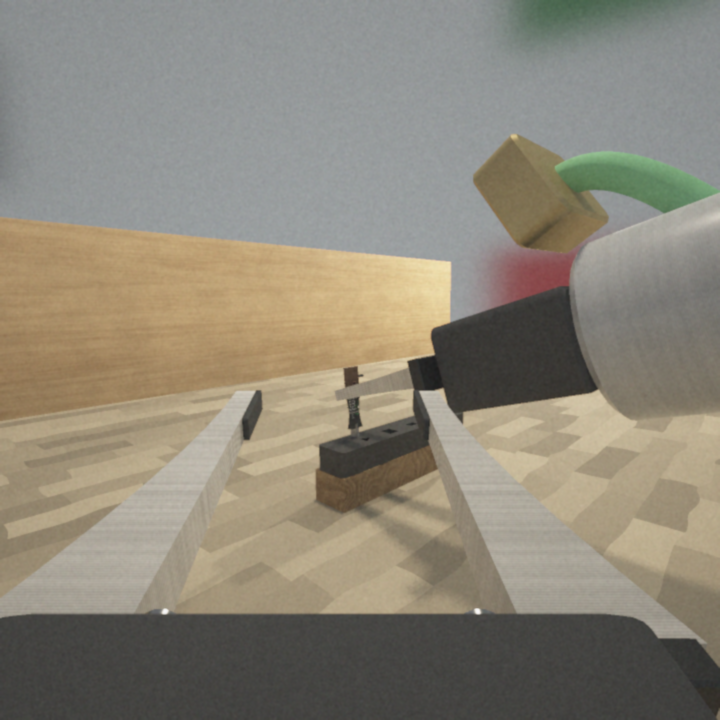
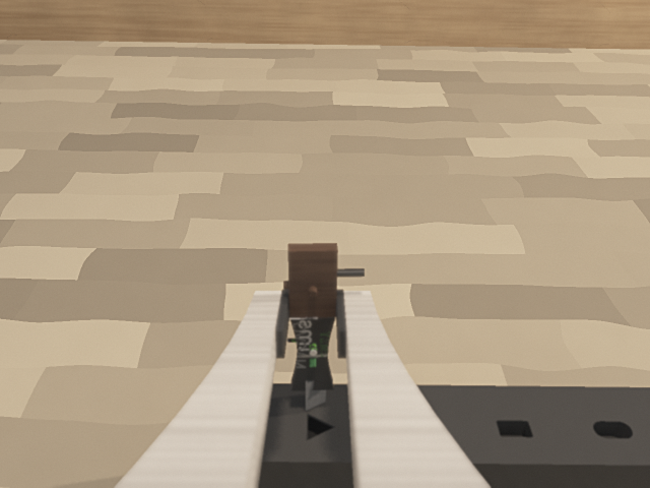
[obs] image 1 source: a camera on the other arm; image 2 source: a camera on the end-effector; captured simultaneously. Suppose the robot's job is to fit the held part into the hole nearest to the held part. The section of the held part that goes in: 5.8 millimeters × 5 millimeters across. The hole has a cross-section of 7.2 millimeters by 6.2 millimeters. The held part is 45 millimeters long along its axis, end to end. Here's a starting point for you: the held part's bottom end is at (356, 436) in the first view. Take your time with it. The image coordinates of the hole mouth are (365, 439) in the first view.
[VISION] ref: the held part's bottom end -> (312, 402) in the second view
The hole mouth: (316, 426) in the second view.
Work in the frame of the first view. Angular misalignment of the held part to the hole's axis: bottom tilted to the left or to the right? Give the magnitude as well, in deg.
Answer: right, 4°
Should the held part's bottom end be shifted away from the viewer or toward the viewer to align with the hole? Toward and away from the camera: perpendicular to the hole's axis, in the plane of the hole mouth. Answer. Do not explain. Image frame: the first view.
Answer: toward
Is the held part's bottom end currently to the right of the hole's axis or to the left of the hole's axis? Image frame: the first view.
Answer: left
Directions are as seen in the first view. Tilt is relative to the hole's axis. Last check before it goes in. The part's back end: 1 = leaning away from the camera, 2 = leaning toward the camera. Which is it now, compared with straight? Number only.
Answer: 1
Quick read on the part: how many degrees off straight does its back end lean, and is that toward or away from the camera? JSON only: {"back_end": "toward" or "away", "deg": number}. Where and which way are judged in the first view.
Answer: {"back_end": "away", "deg": 3}
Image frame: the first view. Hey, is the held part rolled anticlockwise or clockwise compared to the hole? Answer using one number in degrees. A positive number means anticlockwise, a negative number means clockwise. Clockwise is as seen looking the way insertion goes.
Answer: 3
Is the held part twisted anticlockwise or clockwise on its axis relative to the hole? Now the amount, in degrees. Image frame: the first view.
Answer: anticlockwise, 3°
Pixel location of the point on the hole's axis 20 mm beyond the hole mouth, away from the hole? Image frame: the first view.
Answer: (365, 408)
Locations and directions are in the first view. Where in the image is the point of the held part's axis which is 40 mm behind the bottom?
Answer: (351, 375)
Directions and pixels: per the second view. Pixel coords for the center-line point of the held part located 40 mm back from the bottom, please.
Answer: (312, 267)
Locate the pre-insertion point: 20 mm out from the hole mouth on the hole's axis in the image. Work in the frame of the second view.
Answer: (317, 369)
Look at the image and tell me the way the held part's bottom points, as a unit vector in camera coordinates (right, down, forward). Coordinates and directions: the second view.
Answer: [-0.01, 0.86, 0.51]
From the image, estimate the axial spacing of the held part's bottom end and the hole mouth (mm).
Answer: 0.4 mm
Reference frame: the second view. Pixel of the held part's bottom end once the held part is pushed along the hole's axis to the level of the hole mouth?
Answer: (312, 403)
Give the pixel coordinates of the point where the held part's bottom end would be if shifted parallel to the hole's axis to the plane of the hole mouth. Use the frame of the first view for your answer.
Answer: (356, 437)
